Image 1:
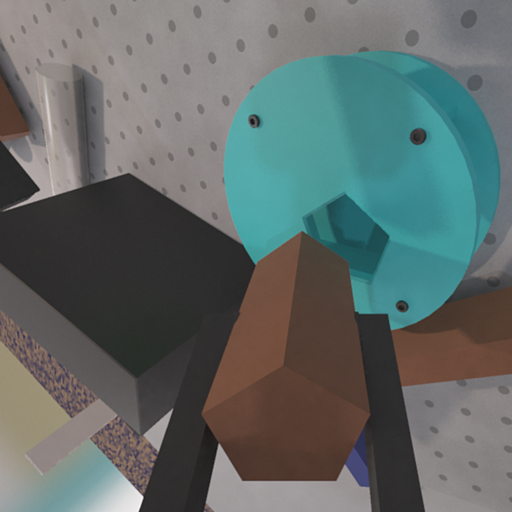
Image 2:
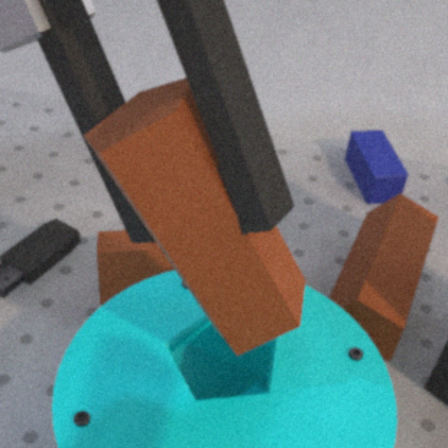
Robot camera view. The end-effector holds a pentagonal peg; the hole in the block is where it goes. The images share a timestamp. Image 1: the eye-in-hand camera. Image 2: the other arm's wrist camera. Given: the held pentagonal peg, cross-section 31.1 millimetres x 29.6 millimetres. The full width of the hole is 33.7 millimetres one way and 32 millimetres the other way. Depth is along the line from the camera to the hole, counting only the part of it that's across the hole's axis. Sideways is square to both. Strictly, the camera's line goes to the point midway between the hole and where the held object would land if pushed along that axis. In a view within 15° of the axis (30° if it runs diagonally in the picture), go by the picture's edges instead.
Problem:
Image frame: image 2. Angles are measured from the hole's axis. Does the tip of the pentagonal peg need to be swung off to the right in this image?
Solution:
No.
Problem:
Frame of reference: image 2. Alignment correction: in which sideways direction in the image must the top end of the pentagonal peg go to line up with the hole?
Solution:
Right
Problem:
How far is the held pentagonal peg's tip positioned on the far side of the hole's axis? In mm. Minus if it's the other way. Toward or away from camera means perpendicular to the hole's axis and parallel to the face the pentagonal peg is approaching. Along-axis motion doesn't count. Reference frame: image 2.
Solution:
4
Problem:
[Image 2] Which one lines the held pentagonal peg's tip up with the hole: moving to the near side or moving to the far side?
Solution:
Near side
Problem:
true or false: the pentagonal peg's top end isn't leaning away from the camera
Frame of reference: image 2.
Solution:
false
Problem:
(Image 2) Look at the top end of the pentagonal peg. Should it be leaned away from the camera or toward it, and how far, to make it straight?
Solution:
Toward the camera, 6.4 degrees
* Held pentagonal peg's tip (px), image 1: (303, 274)
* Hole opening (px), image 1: (344, 241)
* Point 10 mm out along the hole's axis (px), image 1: (330, 253)
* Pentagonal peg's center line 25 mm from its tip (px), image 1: (299, 313)
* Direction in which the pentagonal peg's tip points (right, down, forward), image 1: [0.00, -0.42, 0.91]
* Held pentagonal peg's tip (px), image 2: (261, 312)
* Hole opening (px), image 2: (223, 354)
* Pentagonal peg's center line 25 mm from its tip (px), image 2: (221, 249)
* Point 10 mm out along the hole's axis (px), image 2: (225, 334)
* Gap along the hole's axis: 16 mm
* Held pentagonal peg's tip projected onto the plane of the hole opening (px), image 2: (255, 347)
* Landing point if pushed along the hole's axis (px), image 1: (327, 254)
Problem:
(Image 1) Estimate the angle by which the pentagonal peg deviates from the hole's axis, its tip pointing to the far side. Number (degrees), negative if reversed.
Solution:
26.4
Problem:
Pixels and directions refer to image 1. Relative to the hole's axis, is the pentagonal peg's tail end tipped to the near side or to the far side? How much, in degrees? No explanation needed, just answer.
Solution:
26.4 deg to the near side
